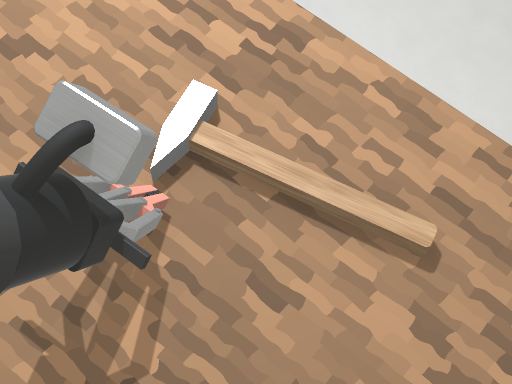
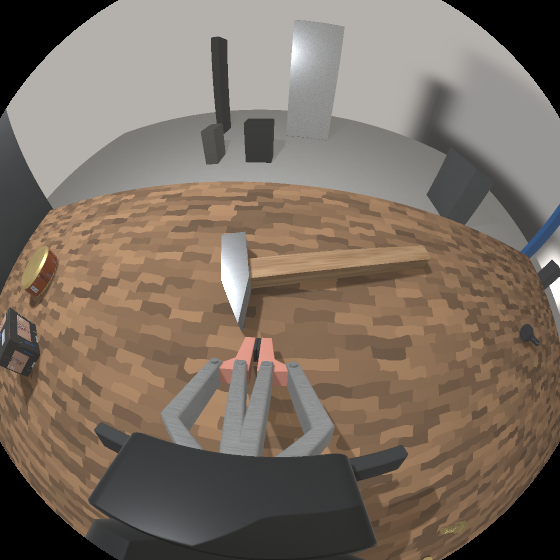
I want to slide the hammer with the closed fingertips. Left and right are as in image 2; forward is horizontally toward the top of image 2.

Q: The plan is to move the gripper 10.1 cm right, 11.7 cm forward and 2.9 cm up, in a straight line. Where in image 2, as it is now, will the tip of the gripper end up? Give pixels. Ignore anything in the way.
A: (364, 217)

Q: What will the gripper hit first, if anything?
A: Nothing
